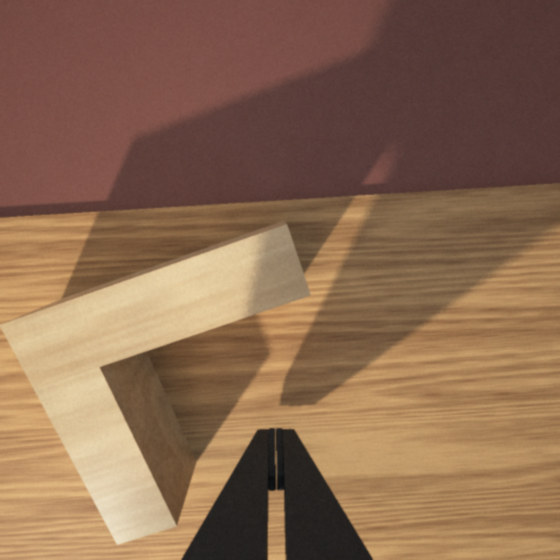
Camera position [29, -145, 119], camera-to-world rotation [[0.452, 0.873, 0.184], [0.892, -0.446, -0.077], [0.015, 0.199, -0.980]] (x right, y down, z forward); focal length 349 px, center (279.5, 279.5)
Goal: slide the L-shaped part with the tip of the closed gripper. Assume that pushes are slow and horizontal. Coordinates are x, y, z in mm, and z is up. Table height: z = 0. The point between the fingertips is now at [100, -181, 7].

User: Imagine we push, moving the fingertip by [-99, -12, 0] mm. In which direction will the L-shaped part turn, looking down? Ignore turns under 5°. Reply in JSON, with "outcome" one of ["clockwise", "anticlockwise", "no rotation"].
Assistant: {"outcome": "anticlockwise"}

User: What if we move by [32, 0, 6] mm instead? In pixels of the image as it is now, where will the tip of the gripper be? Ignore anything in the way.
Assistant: [316, 515]

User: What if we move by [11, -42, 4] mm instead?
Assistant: [186, 512]
